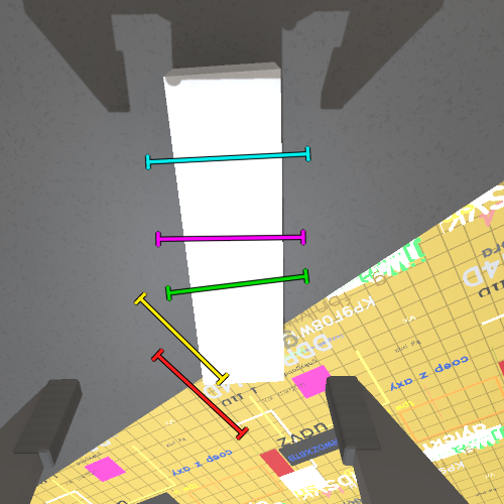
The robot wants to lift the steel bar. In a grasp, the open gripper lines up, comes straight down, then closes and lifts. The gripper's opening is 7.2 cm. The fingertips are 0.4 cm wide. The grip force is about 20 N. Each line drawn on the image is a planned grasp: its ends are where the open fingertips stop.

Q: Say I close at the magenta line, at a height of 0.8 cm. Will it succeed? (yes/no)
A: yes
